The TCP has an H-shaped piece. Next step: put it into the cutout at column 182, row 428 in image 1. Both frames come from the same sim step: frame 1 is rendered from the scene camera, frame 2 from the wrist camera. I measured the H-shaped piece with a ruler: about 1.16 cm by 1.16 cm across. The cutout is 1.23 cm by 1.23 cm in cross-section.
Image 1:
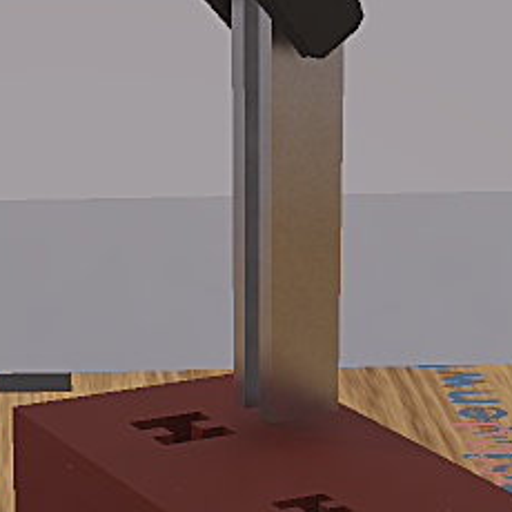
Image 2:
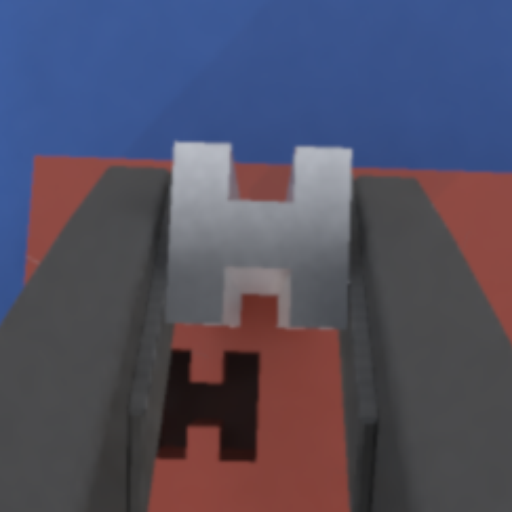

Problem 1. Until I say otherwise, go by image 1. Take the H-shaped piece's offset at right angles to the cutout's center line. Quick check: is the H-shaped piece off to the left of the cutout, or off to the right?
It's off to the right.

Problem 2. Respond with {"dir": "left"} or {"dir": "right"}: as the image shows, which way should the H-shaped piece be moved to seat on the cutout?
{"dir": "left"}

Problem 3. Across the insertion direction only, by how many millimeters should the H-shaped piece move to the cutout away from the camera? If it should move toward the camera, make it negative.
-2.0 mm

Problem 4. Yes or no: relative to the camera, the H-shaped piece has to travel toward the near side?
Yes

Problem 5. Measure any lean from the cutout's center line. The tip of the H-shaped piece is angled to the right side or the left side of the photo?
It is angled to the right side.
